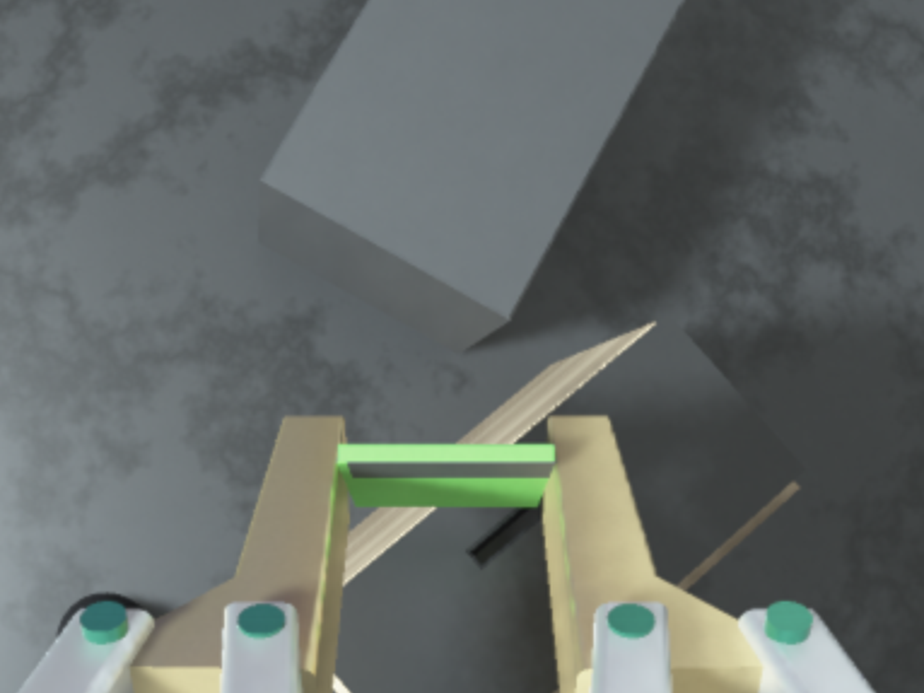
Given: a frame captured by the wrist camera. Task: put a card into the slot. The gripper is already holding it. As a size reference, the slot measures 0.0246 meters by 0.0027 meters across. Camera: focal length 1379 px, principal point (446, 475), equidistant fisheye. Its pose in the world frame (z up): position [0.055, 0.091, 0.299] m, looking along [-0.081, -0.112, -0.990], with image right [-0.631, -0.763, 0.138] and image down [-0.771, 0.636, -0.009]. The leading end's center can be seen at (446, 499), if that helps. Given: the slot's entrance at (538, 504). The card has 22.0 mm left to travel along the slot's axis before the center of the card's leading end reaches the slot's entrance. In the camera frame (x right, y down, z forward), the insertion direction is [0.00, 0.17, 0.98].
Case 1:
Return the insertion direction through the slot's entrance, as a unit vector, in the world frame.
[-0.21, 0.00, -0.98]

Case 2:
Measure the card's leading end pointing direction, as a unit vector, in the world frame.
[-0.21, 0.00, -0.98]

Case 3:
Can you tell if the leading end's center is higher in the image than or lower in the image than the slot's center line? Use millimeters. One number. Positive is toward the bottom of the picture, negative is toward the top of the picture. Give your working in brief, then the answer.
Leading end at (446, 499), slot at (538, 504)
Gap along the axis ≈ 22.0 mm
Pushed straight in, it lands at (446, 522)
Its miss has a component of 17.6 px toward the bottom of the picture
Scale that way ≈ 6.67 px/mm
Offset = 17.6 / 6.67 = 2.6 mm
So: 2.6

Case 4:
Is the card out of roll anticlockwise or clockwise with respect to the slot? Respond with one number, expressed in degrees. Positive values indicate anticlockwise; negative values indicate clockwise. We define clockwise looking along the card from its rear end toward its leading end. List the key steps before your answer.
Across its leading end, its midline runs from (355, 499) to (536, 499)
Matched to the slot, that would run from (376, 557) to (514, 441)
So it's rolled about 40° clockwise
So: -40

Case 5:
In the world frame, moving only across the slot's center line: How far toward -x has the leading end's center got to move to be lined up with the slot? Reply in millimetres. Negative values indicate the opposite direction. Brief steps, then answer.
Move to the right ≈ 13.8 mm, along [-0.63, -0.76, 0.14]
Move toward the bottom of the picture ≈ -2.6 mm, along [-0.75, 0.65, 0.16]
x: 13.8 × -0.63 + -2.6 × -0.75 = -6.7 mm
So: 6.7
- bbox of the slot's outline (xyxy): [470, 445, 606, 564]
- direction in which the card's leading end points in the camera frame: [0.00, 0.17, 0.98]
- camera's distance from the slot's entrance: 20.5 cm
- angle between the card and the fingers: 43°
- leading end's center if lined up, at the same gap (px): (549, 479)
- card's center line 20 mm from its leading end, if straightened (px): (446, 472)
